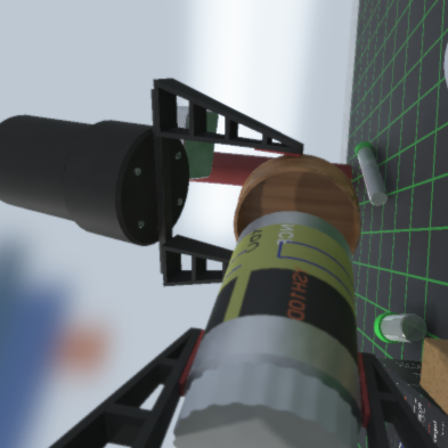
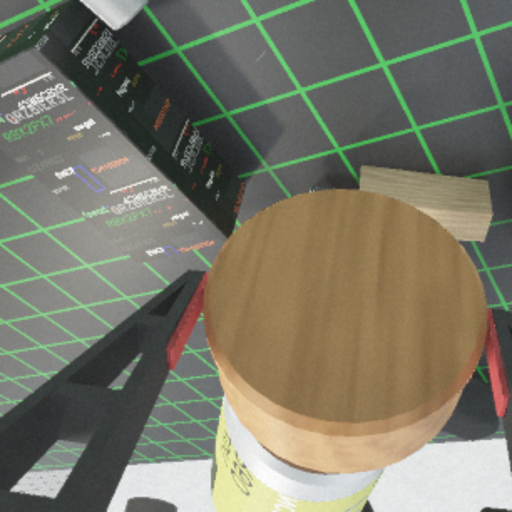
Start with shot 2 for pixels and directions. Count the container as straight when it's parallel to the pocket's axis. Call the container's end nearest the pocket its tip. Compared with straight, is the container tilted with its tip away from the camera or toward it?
It's tilted with its tip away from the camera.
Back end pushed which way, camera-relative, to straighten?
Away from the camera.
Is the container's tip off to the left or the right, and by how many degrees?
The right, 10°
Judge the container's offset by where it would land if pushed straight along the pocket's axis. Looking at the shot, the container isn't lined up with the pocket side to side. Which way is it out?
Left
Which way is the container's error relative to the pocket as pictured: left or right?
Left
